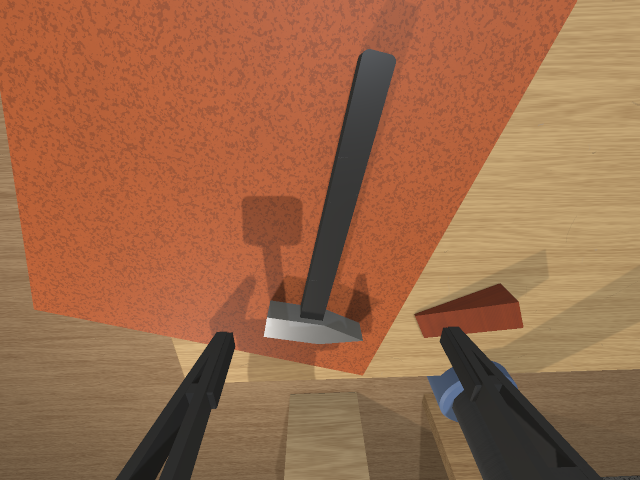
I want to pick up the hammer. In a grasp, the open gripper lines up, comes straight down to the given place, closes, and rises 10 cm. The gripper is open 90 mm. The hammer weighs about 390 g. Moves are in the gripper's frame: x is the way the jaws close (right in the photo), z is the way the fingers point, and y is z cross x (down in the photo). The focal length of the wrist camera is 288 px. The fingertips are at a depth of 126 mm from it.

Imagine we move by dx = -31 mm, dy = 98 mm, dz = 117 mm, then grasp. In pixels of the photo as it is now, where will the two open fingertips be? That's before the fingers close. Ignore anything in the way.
[245, 321] and [340, 319]

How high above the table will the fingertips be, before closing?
17 mm

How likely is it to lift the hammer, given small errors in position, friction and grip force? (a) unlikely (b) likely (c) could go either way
c
